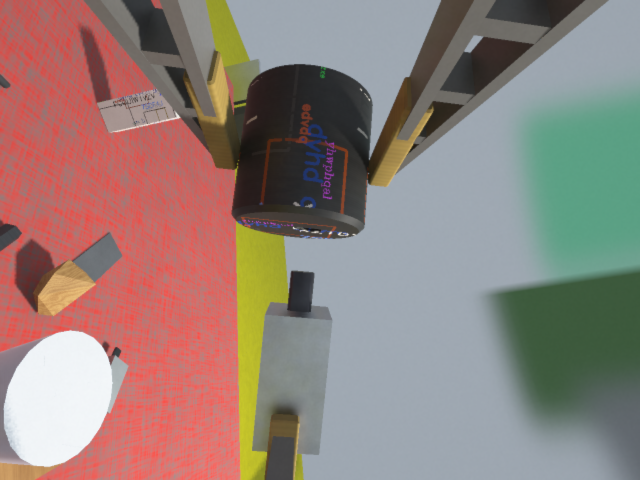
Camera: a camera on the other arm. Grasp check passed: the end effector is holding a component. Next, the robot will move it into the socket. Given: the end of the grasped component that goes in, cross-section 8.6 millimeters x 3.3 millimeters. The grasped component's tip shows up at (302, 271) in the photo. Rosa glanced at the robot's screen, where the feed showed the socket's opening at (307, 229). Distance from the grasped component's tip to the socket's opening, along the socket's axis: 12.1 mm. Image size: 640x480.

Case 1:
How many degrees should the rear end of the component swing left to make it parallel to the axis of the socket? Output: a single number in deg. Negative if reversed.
0
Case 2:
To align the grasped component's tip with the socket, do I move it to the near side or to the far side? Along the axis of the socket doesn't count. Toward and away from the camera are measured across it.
near side
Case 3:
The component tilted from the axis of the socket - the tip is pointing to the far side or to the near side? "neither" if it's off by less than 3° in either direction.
near side
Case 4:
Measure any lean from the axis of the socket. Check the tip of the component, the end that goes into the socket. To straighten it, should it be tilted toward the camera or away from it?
Away from it
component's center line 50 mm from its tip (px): (289, 409)
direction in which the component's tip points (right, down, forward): [0.10, -1.00, -0.02]
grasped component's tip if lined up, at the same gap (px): (303, 267)
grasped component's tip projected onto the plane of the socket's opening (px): (306, 238)
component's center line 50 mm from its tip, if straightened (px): (288, 421)
